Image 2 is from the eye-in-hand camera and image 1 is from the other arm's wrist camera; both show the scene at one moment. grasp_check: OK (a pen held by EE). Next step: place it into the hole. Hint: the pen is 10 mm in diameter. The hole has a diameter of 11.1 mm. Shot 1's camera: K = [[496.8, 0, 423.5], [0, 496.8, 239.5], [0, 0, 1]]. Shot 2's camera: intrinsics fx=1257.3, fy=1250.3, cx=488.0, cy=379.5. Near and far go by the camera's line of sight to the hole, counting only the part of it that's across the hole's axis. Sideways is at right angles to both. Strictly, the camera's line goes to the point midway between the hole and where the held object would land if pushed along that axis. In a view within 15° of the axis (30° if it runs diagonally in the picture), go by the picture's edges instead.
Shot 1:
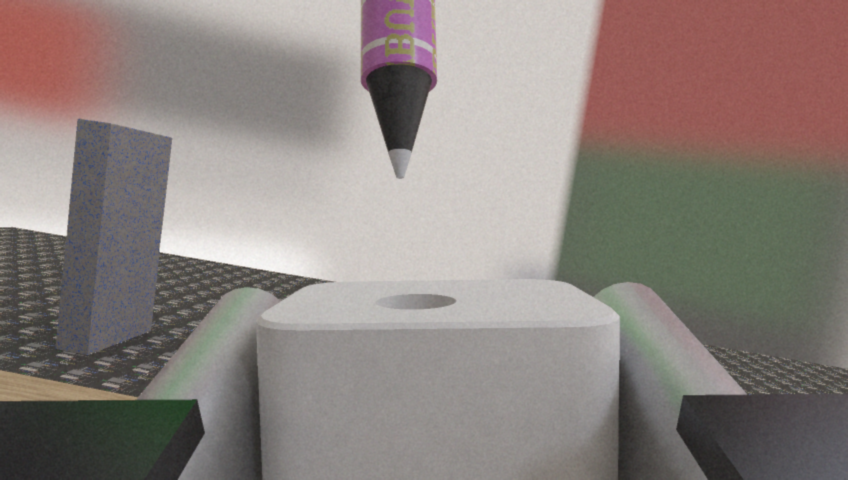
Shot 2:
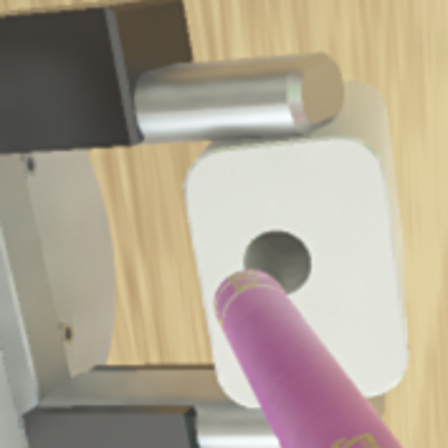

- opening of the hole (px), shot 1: (415, 301)
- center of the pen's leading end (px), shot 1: (400, 177)
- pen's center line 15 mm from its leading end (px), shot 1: (398, 67)
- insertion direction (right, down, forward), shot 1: [0.02, 1.00, 0.07]
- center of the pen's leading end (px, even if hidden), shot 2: (236, 284)
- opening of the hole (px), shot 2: (277, 263)
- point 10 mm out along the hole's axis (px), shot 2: (272, 279)
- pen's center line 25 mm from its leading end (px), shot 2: (262, 325)
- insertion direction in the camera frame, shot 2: [-0.07, -0.33, 0.94]
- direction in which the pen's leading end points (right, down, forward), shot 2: [-0.32, -0.29, 0.90]
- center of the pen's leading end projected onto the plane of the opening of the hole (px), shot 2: (248, 257)
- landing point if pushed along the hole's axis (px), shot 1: (402, 307)

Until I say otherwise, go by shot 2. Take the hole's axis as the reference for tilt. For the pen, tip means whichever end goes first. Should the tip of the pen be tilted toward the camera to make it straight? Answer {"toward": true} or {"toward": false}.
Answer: {"toward": true}

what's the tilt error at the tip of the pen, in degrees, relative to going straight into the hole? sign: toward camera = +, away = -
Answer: -8°

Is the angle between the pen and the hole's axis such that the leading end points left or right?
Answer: left

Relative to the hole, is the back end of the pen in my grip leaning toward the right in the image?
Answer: Yes

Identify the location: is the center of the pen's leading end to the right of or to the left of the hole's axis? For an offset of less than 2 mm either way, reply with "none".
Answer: left

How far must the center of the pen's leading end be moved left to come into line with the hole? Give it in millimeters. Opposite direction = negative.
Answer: -4.6
